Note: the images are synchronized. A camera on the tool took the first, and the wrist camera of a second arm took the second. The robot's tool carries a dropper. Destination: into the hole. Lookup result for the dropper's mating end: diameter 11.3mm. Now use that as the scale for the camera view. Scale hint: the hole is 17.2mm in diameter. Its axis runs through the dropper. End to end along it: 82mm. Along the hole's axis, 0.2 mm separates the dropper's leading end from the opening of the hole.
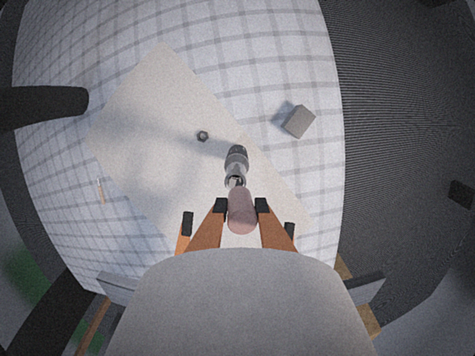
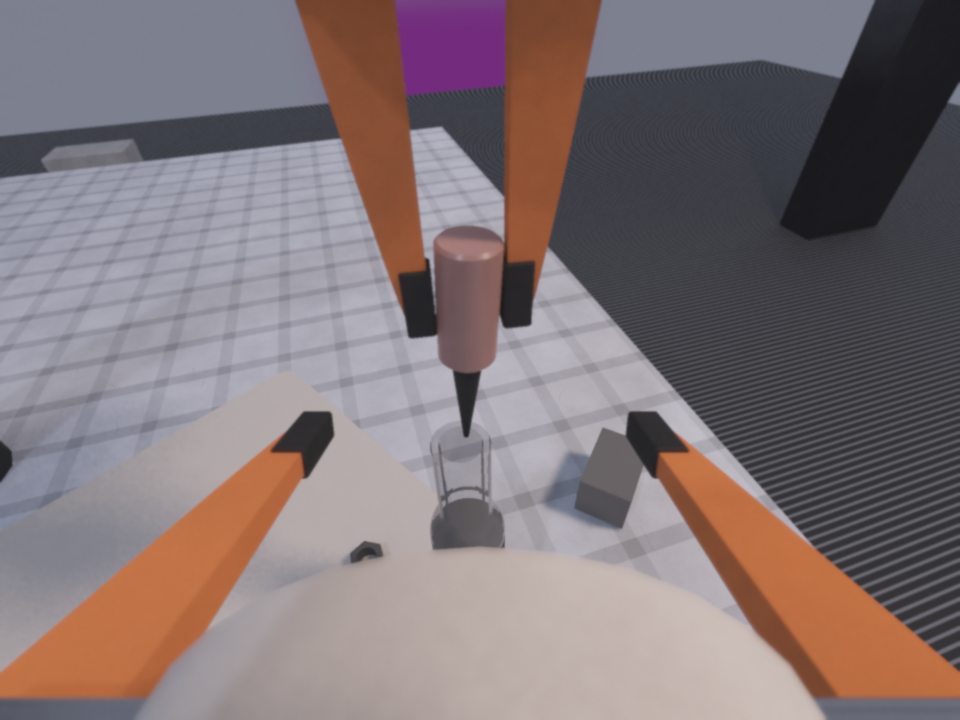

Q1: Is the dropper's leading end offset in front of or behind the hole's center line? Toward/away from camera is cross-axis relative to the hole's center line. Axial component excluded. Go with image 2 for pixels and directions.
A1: Behind
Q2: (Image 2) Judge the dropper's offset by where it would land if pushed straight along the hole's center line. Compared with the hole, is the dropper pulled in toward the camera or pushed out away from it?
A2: Pushed out
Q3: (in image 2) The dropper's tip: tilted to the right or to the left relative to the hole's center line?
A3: Left
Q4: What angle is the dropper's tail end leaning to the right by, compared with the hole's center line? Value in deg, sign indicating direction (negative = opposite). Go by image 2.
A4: +3
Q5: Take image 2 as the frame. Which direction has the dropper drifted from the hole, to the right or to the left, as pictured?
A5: It has drifted to the right.
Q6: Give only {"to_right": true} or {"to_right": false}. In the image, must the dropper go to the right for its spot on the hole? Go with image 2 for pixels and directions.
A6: {"to_right": false}
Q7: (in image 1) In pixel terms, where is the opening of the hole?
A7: (235, 182)
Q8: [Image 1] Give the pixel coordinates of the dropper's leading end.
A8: (237, 179)
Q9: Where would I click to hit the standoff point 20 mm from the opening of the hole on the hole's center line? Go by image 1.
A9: (234, 189)
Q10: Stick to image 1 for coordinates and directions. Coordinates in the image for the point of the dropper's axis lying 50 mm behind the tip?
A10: (240, 201)
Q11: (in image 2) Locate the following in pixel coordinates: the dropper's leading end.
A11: (466, 435)
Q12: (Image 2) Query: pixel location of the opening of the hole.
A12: (460, 443)
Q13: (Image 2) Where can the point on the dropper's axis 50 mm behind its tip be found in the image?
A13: (467, 333)
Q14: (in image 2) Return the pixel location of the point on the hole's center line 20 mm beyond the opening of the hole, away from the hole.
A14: (457, 408)
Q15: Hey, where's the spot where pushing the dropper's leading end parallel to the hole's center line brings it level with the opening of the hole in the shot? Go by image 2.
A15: (466, 435)
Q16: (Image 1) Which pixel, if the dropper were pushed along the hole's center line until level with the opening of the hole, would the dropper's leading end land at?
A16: (237, 179)
